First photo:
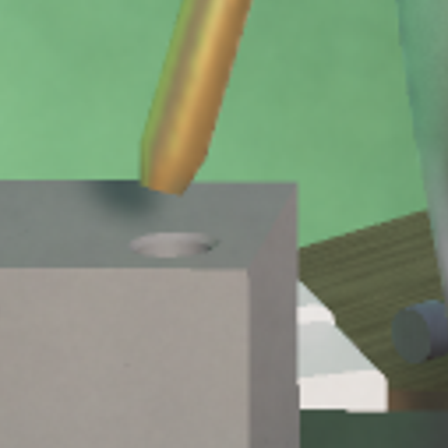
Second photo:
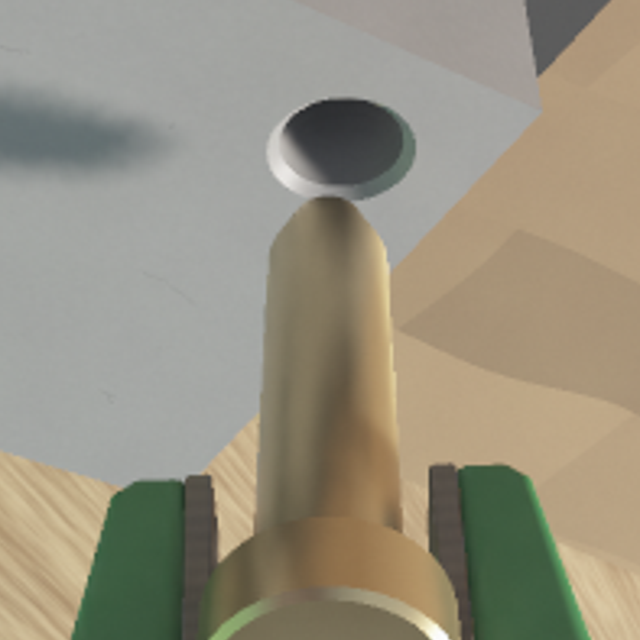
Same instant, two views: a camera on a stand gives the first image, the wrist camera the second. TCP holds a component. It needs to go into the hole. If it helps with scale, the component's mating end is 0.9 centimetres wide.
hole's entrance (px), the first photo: [173, 244]
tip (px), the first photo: [161, 189]
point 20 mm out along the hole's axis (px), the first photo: [172, 98]
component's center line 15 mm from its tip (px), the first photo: [193, 81]
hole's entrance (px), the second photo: [341, 151]
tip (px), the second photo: [327, 228]
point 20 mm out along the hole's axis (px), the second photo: [353, 344]
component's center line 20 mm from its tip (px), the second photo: [328, 367]
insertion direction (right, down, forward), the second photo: [-0.06, -0.75, 0.66]
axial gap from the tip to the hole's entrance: 7.4 mm
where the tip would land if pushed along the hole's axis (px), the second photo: [324, 161]
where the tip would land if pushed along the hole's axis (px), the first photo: [162, 242]
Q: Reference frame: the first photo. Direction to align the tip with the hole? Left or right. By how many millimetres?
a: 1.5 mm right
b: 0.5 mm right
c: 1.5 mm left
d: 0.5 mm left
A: a
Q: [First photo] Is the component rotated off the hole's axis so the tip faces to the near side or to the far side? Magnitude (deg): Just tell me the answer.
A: near side, 9°
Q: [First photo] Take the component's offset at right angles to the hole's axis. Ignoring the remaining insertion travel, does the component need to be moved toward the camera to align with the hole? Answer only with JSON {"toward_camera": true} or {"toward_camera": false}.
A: {"toward_camera": true}
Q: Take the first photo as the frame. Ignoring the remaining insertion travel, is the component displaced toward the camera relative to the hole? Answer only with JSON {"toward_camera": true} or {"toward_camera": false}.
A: {"toward_camera": false}
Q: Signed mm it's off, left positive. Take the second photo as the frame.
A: 1.5 mm
